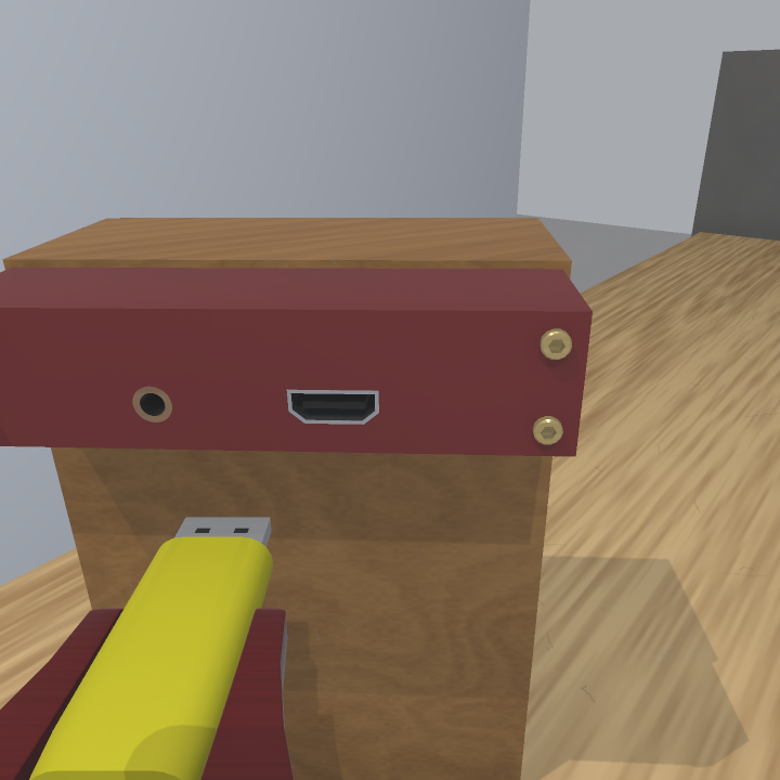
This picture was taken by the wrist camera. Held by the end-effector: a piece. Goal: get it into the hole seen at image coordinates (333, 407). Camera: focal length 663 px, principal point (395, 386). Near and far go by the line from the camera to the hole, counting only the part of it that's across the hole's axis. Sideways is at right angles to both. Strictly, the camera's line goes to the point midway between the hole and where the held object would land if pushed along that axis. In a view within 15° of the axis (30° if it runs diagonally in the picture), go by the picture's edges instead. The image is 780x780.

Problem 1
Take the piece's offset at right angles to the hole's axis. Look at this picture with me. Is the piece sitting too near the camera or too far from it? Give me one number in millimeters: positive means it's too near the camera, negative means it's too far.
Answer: -21 mm
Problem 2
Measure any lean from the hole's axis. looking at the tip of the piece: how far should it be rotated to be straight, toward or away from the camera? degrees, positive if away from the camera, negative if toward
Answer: -4.9°
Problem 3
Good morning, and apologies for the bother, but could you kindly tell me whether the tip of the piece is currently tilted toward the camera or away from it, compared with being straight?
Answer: Away
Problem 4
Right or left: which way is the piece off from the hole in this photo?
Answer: It's off to the left.
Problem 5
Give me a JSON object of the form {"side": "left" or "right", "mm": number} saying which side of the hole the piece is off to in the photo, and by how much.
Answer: {"side": "left", "mm": 9}
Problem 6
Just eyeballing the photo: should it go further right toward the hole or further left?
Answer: It should go further right.
